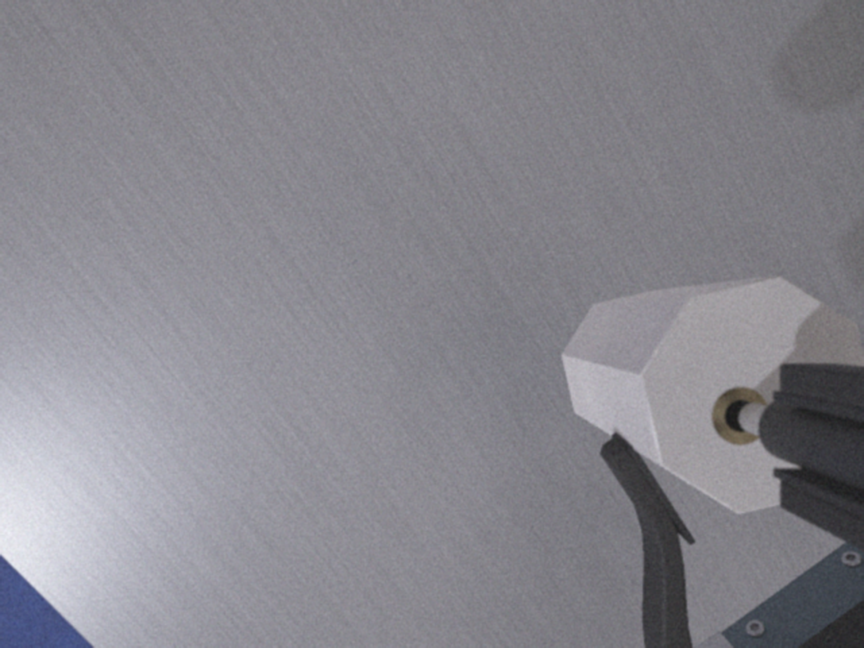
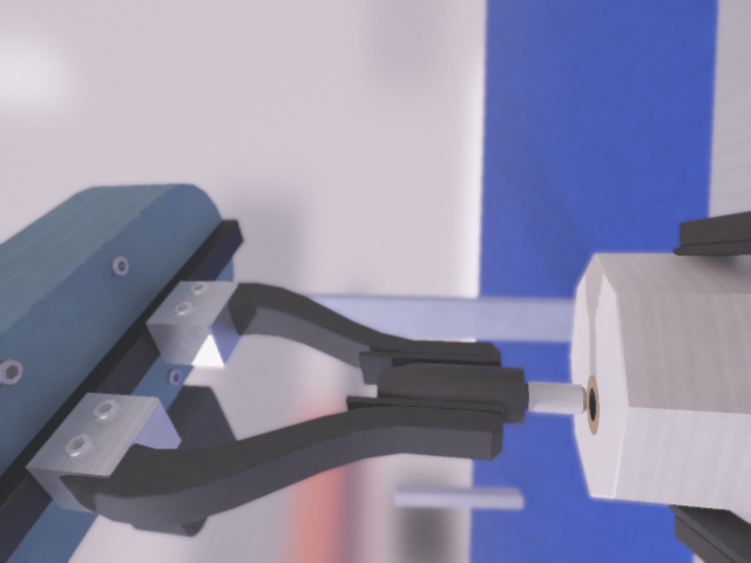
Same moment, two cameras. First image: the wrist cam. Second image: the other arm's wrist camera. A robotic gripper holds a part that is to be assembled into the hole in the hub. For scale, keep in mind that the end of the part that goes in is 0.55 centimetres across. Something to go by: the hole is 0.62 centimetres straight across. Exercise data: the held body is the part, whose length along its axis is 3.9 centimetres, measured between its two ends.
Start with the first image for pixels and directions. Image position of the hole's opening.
[740, 415]
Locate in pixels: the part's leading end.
[751, 417]
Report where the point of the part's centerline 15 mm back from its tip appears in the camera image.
[806, 433]
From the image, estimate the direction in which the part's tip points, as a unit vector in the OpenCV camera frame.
[-0.02, -0.01, 1.00]
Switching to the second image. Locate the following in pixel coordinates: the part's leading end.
[585, 399]
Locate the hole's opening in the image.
[592, 404]
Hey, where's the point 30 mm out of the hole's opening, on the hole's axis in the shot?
[430, 394]
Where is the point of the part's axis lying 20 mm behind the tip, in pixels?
[474, 393]
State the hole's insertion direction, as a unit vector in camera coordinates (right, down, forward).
[0.98, 0.01, -0.21]
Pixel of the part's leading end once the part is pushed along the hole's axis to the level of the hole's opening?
[593, 400]
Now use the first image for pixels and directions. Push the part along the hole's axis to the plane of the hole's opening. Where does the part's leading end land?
[747, 415]
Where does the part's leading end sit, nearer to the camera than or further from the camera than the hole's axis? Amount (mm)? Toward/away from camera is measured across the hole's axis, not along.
1 mm further
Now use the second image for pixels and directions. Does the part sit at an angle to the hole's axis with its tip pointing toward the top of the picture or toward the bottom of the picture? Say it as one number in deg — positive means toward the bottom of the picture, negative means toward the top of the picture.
0
